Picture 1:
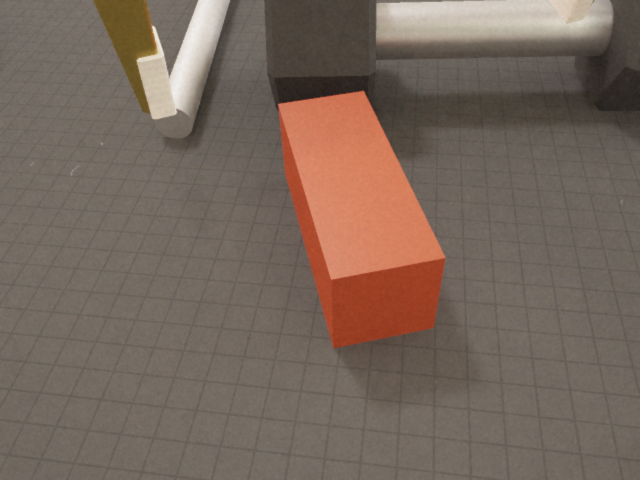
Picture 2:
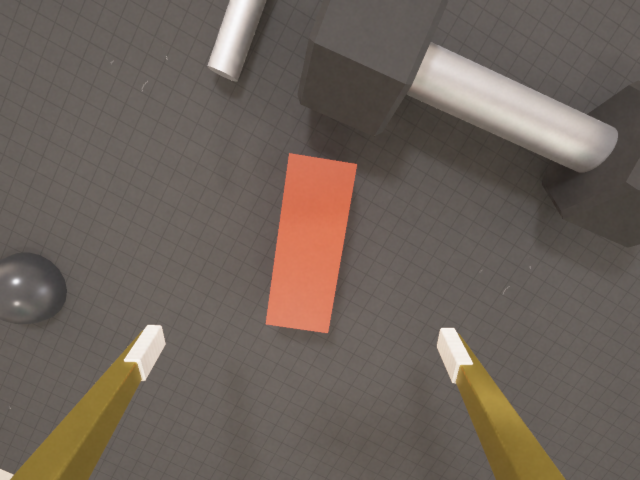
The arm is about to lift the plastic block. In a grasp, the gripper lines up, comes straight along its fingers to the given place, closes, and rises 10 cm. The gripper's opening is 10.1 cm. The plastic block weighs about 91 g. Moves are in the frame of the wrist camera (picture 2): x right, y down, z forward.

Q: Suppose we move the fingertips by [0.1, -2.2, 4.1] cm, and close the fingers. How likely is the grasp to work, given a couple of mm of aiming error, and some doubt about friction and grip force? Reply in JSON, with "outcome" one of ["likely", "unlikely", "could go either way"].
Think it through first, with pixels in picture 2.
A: Open fingertips: [203, 265] and [411, 267]
Their height above the table: 4.4 cm
Way in: clear.
Between the pads: nothing. They close 0.9 cm short of it.
Answer: {"outcome": "unlikely"}

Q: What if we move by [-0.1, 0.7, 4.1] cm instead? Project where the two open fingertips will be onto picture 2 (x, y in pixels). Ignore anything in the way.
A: [200, 326] and [408, 328]

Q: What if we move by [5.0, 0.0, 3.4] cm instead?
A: [303, 315] and [520, 317]
